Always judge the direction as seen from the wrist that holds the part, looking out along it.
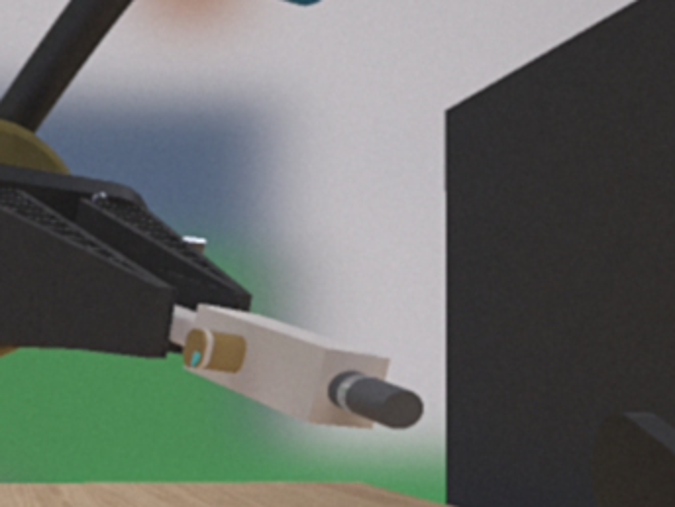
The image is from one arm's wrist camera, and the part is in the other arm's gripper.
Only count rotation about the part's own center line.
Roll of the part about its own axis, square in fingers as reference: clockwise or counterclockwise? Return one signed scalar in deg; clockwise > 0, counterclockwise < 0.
-5
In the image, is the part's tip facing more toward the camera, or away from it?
Toward
